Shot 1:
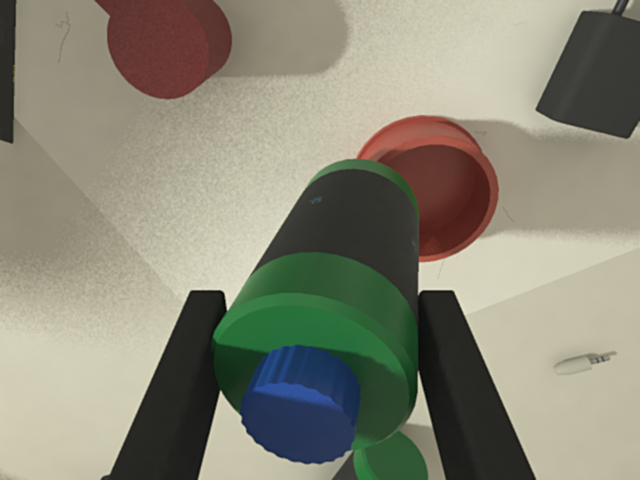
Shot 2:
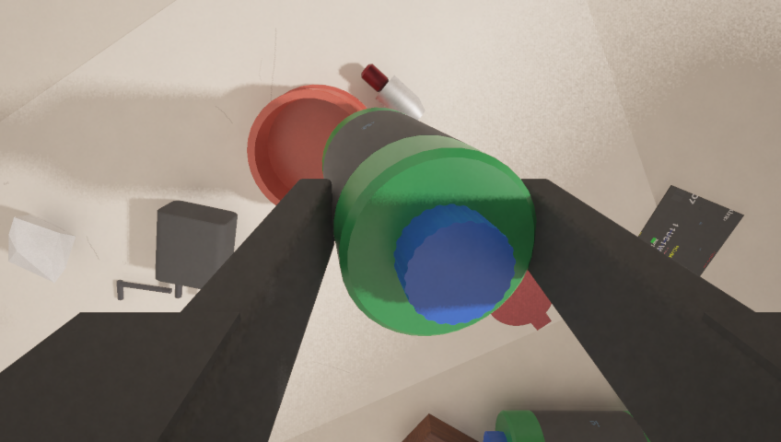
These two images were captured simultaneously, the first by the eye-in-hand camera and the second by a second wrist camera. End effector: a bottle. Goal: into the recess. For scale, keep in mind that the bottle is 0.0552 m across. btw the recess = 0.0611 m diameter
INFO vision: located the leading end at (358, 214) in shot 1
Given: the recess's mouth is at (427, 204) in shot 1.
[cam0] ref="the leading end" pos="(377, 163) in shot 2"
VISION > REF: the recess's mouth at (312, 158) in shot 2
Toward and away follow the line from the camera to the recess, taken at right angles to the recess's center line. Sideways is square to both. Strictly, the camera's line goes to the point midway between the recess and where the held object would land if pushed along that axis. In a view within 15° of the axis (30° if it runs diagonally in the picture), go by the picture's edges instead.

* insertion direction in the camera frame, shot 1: [0.00, -0.50, 0.87]
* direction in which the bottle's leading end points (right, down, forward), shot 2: [-0.20, -0.36, 0.91]
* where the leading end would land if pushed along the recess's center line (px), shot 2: (378, 159)
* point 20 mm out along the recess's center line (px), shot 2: (304, 165)
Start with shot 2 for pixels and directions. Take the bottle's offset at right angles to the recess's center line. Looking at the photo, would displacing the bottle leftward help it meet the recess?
Yes
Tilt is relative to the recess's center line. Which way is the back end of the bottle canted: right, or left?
It's canted right.
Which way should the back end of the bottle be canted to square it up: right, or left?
It should be canted left.
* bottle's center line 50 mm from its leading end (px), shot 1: (341, 271)
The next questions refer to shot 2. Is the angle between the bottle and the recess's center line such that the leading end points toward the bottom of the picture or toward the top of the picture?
up
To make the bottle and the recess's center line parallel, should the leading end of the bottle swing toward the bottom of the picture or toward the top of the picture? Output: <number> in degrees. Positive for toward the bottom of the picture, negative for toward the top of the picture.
+2
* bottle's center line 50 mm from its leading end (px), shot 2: (399, 192)
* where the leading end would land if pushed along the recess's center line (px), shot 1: (356, 203)
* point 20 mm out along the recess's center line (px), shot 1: (436, 223)
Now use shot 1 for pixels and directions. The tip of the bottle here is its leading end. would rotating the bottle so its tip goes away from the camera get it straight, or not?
no
